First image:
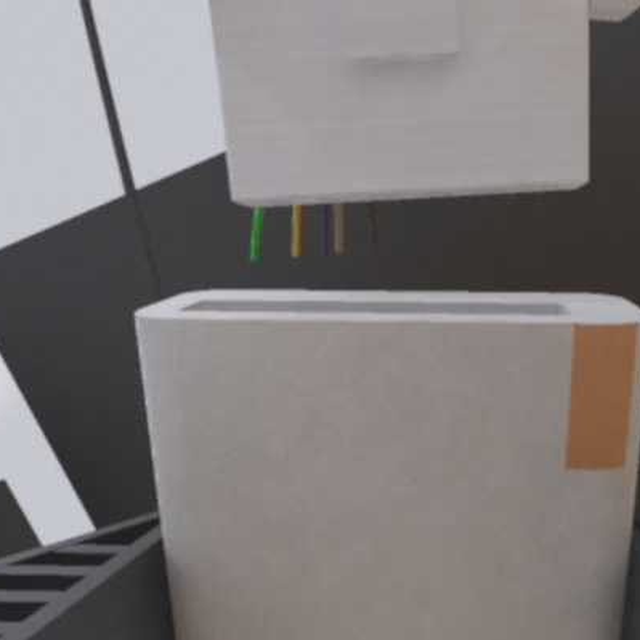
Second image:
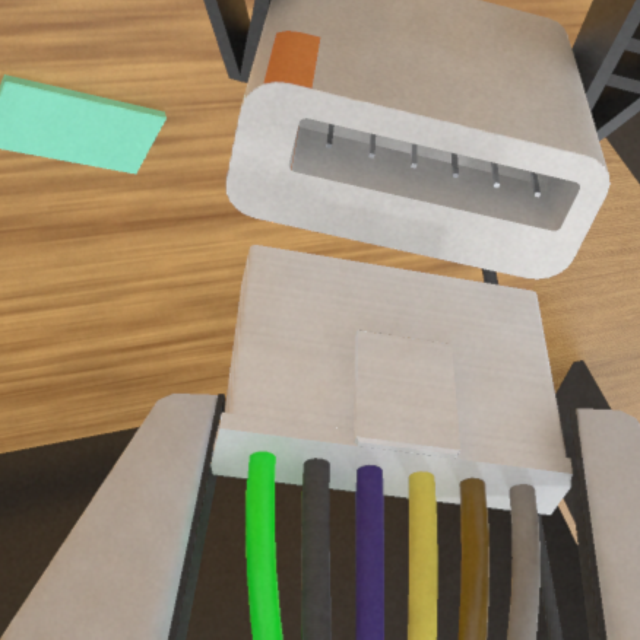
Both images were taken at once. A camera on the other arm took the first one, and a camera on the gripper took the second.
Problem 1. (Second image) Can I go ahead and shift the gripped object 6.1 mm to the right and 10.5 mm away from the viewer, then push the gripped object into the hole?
Not yet. That move goes the wrong way. Swing the gripped object's tail end 2° to the left and 5° toward the viewer, pivoting on its leading end. Shift the gripped object 6.1 mm to the right and 10.5 mm toward the viewer. Then push it straight in.

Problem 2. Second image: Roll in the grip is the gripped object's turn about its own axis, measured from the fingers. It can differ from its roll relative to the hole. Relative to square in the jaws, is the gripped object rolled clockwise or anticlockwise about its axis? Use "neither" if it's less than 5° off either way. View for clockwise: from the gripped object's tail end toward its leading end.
clockwise

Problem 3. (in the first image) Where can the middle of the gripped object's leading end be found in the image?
[411, 195]

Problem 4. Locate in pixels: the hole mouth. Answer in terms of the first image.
[377, 307]

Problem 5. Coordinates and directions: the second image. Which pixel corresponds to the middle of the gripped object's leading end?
[390, 288]

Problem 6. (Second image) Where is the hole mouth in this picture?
[435, 177]

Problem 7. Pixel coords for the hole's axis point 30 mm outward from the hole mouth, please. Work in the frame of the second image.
[440, 333]

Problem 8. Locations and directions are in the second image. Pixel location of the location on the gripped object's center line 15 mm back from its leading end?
[393, 379]

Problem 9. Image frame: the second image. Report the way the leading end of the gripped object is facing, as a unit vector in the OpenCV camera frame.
[-0.02, -0.67, 0.74]

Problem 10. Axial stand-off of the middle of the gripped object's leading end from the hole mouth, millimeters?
11.0 mm

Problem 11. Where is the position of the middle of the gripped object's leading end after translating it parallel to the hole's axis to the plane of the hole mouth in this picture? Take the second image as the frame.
[391, 236]

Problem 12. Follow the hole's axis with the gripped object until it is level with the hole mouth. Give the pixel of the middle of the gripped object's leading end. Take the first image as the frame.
[411, 293]
